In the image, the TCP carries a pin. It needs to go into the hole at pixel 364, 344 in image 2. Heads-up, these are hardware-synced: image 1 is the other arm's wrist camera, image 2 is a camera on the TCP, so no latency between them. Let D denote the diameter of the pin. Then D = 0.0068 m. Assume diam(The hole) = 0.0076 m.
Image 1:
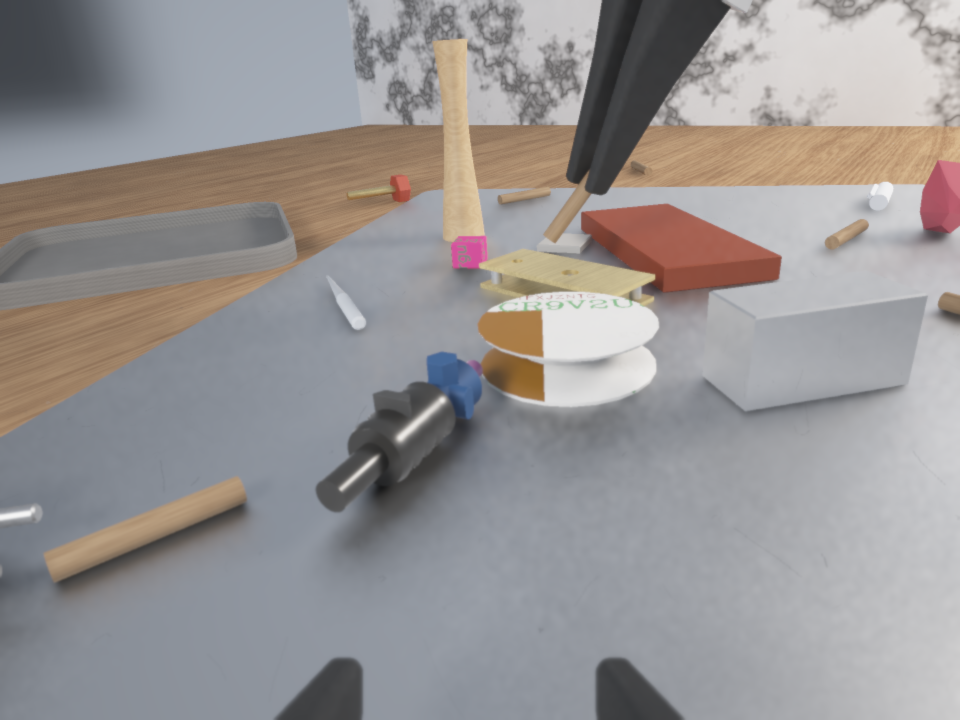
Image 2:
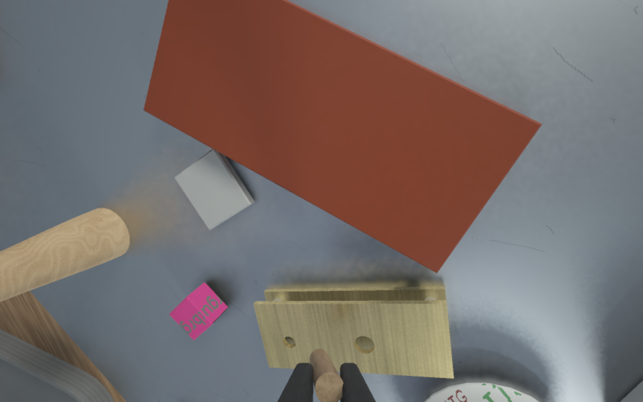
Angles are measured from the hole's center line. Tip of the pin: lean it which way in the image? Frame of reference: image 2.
Right
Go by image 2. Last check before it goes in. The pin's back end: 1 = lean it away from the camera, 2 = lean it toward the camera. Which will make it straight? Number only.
1
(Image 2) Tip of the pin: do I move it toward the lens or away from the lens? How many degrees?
Toward the lens, 37°
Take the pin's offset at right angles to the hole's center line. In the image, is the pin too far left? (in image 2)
Yes
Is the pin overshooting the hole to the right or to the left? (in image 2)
left
